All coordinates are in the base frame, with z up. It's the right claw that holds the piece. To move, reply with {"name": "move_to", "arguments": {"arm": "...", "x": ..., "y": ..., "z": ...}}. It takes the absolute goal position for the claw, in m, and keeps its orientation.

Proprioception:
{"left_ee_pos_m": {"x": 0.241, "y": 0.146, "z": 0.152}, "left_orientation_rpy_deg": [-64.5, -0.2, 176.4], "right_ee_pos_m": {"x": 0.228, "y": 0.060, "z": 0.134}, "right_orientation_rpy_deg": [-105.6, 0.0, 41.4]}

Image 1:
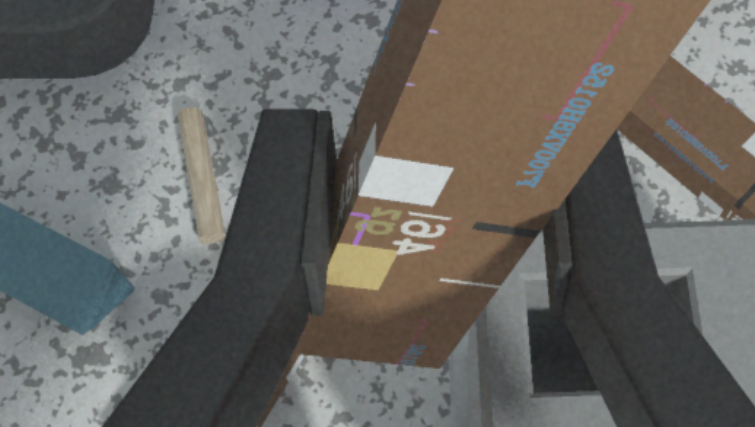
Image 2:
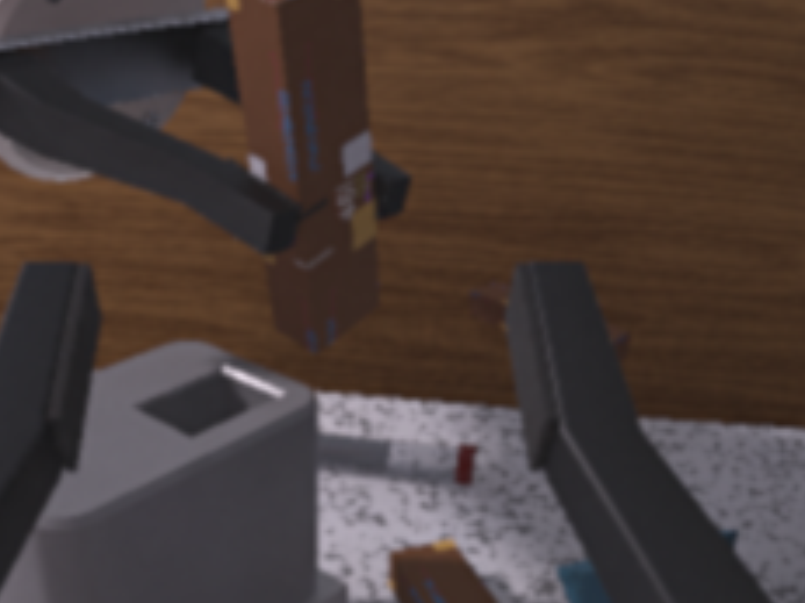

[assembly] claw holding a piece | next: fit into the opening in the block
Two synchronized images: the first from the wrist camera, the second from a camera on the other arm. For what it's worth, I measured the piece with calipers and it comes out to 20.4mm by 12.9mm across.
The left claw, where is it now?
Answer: {"x": 0.241, "y": 0.146, "z": 0.152}
